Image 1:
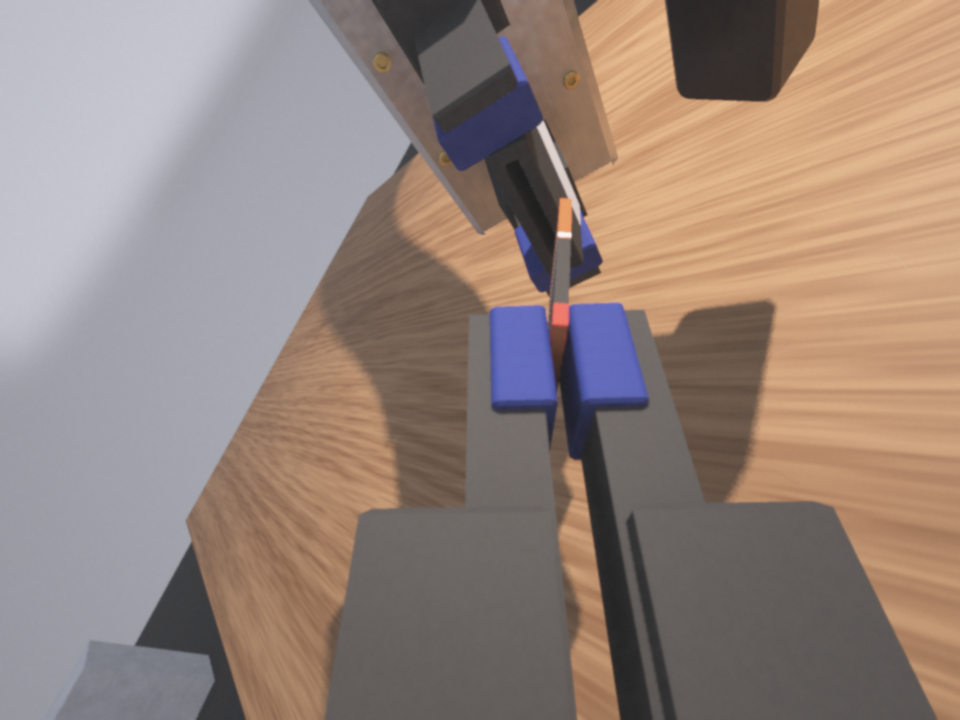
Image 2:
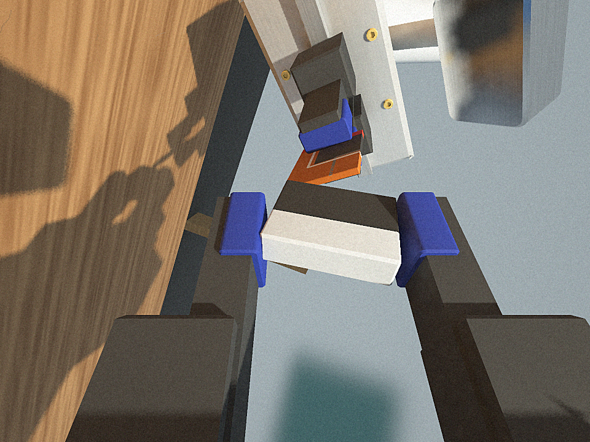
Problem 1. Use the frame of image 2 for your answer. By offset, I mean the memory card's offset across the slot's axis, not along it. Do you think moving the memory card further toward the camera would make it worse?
Yes
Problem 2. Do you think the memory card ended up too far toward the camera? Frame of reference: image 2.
Yes
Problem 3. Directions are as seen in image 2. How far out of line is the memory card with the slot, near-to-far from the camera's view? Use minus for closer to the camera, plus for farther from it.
-1.4 mm
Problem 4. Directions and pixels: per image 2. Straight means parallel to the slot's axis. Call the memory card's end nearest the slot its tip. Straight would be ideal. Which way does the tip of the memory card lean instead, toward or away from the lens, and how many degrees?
Toward the lens, 2°
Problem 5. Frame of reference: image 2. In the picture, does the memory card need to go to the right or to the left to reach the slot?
It needs to go to the right.
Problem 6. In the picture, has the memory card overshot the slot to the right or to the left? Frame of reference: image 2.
It has overshot to the left.
